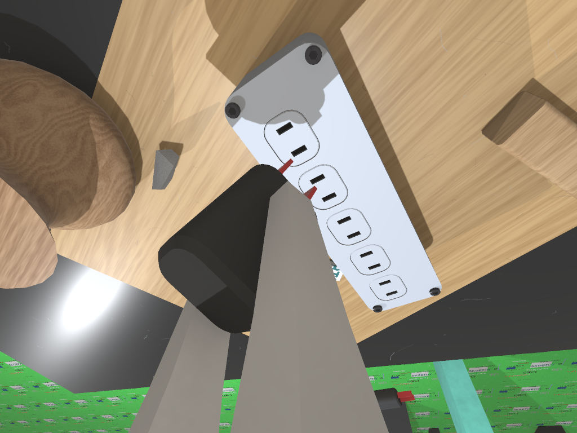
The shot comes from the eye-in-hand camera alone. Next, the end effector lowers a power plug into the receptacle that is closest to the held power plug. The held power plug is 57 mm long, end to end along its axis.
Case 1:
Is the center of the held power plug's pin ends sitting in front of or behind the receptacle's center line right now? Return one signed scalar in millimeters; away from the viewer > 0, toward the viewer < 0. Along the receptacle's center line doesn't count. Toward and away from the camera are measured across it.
-2
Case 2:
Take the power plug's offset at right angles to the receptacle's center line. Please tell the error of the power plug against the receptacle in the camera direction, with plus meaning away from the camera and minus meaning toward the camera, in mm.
-2 mm
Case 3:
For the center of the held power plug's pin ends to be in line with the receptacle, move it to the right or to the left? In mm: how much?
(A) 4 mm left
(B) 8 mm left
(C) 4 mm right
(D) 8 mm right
A
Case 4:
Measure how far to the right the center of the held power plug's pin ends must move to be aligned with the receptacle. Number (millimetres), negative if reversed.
-4
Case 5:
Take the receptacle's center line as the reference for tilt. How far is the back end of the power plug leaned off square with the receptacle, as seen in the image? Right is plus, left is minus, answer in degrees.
-18°
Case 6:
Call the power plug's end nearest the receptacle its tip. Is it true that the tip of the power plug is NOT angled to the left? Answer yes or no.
yes
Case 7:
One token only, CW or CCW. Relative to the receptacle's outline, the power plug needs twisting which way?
CW
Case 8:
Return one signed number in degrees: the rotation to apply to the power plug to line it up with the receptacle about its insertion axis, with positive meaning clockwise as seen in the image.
14
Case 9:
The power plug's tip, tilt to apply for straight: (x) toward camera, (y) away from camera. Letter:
x
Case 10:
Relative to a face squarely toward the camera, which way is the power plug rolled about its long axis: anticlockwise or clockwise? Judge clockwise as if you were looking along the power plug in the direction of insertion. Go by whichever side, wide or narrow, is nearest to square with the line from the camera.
clockwise
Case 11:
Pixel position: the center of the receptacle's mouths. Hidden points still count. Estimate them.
(292, 140)
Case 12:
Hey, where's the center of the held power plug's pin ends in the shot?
(298, 178)
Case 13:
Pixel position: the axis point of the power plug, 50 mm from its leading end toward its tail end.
(224, 272)
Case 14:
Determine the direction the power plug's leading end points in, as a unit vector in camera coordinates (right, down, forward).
[0.36, -0.52, 0.77]
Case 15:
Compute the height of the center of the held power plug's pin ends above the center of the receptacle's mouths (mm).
38 mm
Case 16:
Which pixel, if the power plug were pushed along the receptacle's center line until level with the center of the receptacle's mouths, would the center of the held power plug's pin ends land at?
(300, 136)
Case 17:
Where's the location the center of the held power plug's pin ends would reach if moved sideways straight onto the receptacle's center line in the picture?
(287, 181)
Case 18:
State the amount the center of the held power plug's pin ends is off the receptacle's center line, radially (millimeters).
4 mm
